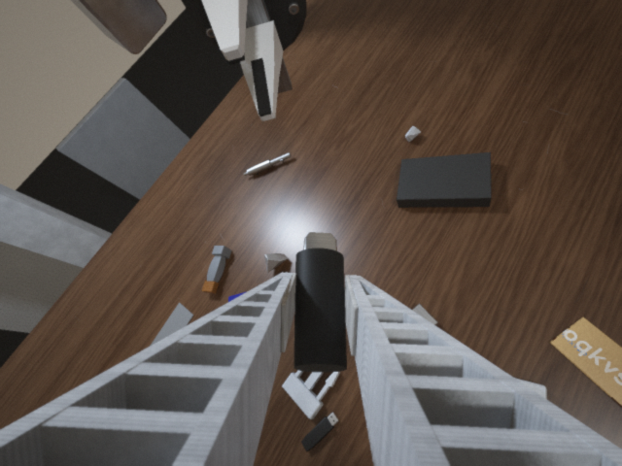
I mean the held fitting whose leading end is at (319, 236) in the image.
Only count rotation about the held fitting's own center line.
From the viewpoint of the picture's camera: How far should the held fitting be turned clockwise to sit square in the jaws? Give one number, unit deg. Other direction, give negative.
-5
